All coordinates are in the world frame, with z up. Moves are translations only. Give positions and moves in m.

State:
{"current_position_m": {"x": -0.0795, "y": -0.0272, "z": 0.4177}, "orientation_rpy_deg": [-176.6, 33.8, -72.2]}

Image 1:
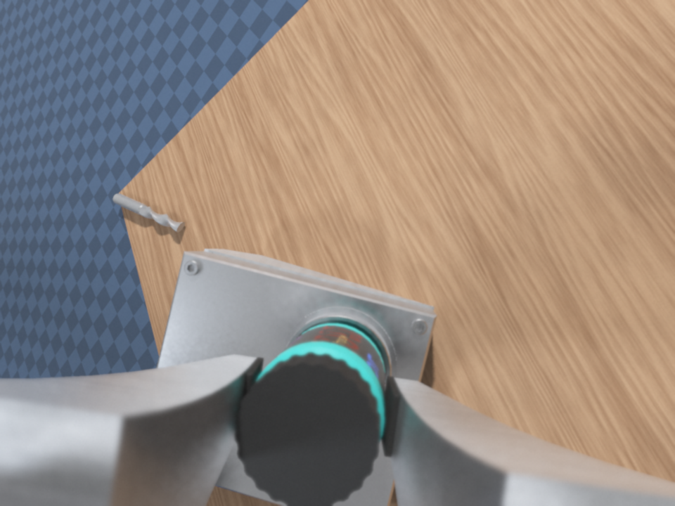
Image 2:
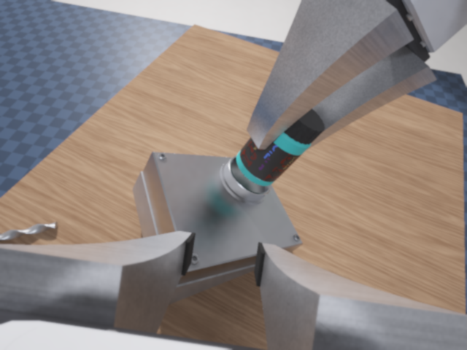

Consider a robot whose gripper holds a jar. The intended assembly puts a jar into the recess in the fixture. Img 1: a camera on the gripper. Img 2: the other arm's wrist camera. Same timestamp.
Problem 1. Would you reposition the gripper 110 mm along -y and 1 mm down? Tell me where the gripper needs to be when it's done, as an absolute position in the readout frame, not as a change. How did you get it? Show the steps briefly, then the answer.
Now at {"x": -0.0795, "y": -0.0272, "z": 0.4177}
Move by {"x": 0.0000, "y": -0.1100, "z": -0.0010}
x: -0.0795 + 0.0000 = -0.0795
y: -0.0272 - 0.1100 = -0.1372
z: 0.4177 - 0.0010 = 0.4167
Answer: {"x": -0.0795, "y": -0.1372, "z": 0.4167}
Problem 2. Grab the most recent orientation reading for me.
[-176.6, 33.8, -72.2]
